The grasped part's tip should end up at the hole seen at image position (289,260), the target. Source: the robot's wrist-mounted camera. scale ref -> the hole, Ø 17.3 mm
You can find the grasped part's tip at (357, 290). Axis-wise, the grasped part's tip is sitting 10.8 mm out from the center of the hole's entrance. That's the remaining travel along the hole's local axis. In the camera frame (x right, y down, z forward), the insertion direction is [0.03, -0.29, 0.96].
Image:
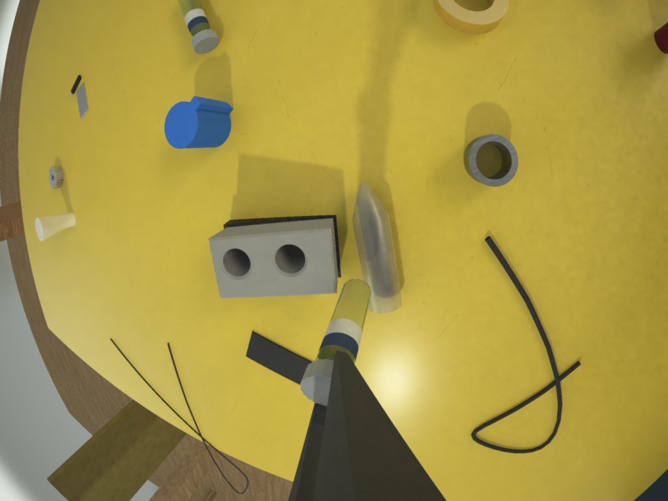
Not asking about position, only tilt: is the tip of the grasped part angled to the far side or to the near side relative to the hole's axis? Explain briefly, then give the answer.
If it were straight, the grasped part would be seen about 24° from end-on
It's seen about 36° from end-on
Its tail end leans 36 - 24 = 12° to the far side, so its tip points to the near side
So: near side
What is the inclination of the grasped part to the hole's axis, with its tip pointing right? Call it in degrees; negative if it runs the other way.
+9
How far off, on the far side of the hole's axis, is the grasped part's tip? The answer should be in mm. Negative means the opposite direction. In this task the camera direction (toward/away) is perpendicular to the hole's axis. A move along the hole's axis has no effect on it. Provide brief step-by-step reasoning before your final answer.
Tip at (357, 290), hole at (289, 260)
Gap along the axis ≈ 10.8 mm
Pushed straight in, it lands at (356, 282)
Its miss has a component of 9.2 px to the far side
Scale that way ≈ 1.68 px/mm
Offset = 9.2 / 1.68 = 5.5 mm
So: +5.5
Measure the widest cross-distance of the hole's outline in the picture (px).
31 px
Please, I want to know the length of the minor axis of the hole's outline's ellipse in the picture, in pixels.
29 px
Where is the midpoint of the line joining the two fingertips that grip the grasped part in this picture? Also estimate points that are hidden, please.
(330, 376)
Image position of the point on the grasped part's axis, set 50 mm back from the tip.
(335, 359)
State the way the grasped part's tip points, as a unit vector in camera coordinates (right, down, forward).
[0.23, -0.45, 0.86]
